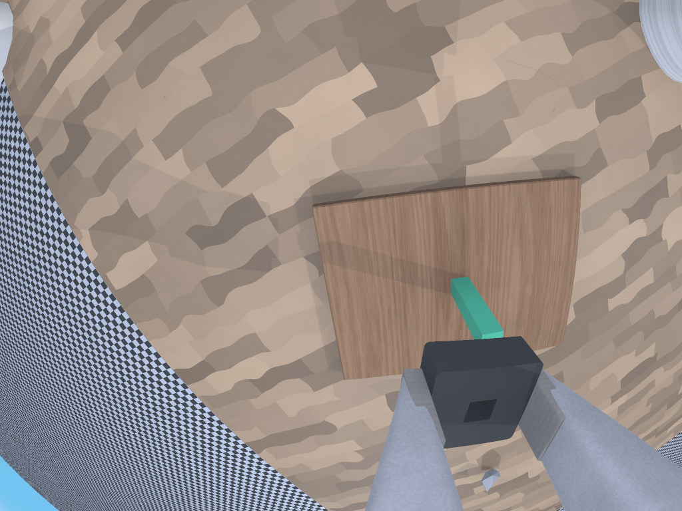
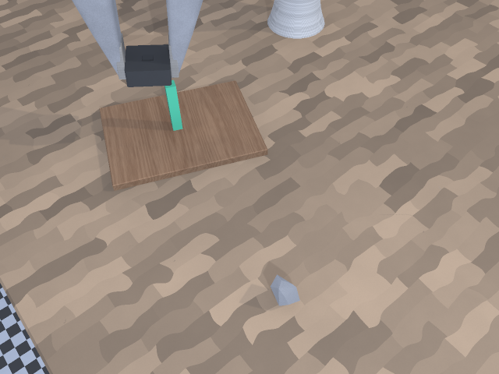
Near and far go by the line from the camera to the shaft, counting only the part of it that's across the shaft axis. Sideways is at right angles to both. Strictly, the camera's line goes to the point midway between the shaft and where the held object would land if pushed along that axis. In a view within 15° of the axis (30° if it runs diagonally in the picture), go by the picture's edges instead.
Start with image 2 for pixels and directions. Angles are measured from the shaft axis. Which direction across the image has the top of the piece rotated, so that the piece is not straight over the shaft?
Right
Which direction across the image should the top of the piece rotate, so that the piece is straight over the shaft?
Left
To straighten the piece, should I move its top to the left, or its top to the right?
Top to the left
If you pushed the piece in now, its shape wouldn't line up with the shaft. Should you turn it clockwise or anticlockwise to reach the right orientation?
Turn it anticlockwise.
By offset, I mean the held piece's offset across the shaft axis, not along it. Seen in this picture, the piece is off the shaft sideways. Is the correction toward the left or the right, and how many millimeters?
Toward the right, 15 mm
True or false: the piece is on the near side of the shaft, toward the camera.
True
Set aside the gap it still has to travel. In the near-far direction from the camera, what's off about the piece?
It's too near the camera.
